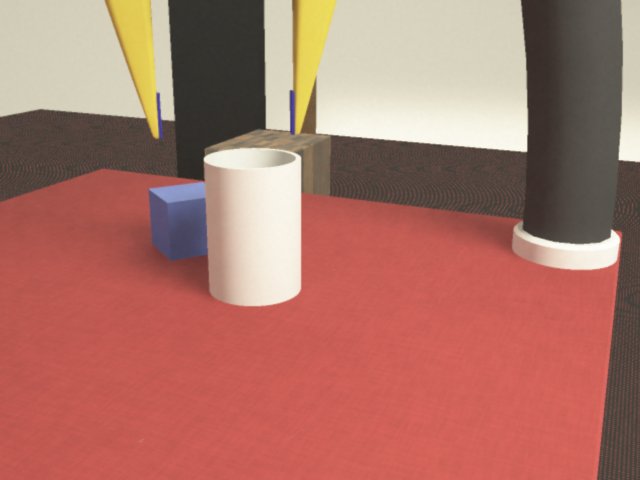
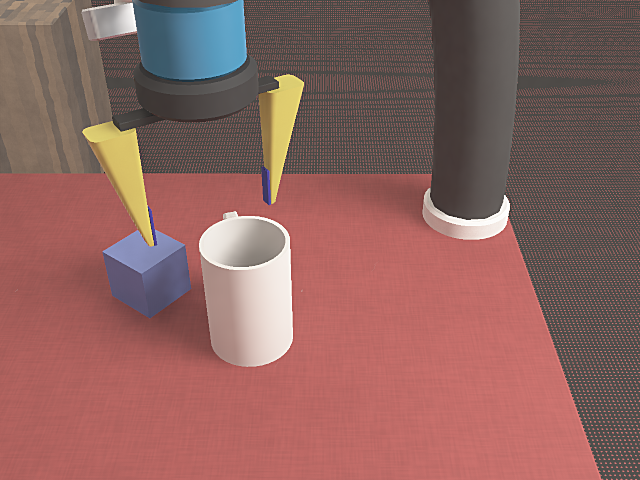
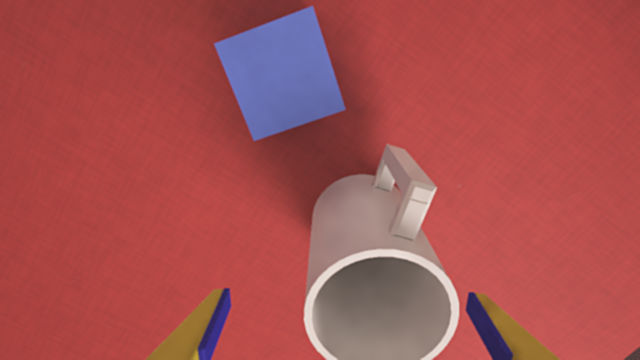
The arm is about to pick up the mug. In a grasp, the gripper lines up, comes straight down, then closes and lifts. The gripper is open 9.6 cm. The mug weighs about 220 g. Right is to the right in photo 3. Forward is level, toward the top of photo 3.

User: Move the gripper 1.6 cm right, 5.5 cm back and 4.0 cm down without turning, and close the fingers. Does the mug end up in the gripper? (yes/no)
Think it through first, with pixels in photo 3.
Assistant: Open fingertips: [285, 332] and [455, 335]
Their height above the table: 7.6 cm
Way in: clear.
The fingers overlap it by 2.7 cm from their tips.
They meet a corner or a slope.
That's too steep for friction to hold.
Answer: no

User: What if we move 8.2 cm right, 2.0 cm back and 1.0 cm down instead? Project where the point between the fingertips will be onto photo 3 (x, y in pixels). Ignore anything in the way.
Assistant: [528, 323]

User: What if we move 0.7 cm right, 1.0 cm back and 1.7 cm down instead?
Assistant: [361, 293]

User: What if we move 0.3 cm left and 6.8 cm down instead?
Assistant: [336, 224]

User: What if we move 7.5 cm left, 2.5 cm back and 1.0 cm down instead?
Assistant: [183, 328]
